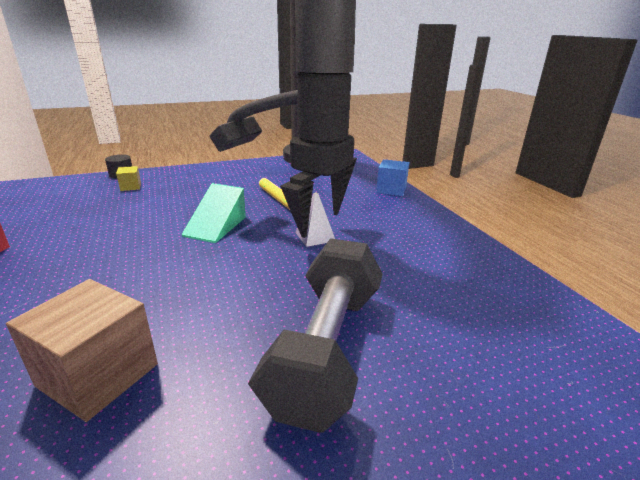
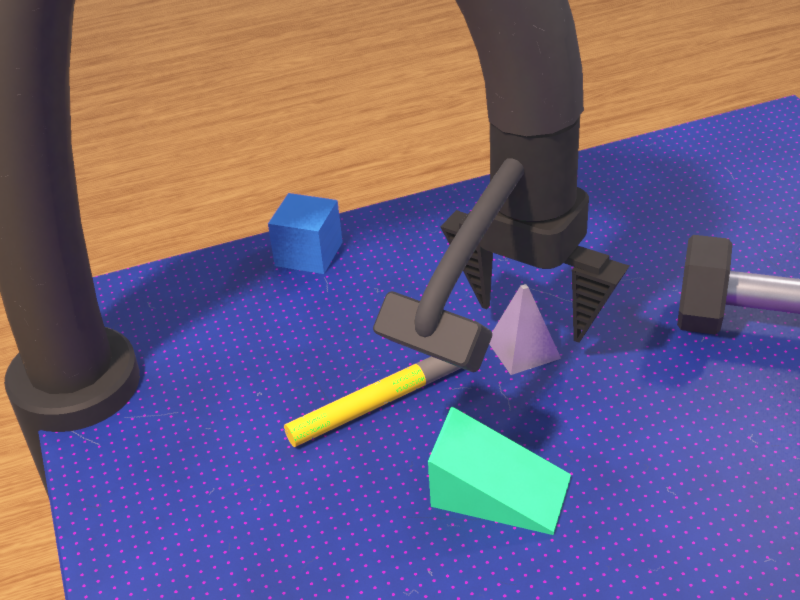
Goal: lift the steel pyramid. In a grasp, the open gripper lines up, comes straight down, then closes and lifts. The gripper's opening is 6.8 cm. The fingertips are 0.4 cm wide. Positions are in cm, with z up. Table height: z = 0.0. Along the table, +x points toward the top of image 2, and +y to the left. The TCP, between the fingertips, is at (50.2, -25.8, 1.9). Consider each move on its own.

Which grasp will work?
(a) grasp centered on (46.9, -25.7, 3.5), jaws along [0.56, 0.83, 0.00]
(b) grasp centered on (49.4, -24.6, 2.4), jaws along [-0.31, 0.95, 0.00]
(b)

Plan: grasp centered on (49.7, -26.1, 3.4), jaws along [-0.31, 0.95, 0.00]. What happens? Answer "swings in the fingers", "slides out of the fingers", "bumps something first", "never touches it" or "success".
success

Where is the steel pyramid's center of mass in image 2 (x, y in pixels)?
(523, 332)

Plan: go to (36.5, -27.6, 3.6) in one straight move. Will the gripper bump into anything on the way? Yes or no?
No

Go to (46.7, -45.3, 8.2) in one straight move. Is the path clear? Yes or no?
Yes

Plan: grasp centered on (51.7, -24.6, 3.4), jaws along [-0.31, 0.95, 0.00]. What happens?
The fingers miss it, and close on air.

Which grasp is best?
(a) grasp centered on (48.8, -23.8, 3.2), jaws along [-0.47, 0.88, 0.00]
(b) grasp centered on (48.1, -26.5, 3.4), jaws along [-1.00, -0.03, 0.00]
(a)

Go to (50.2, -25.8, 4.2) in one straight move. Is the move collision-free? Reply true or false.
true

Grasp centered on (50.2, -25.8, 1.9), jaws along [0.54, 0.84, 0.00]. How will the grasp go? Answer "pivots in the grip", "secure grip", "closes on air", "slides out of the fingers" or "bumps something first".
slides out of the fingers

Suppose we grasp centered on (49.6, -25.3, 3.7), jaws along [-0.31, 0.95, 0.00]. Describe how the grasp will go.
It's held firmly, and lifts cleanly.
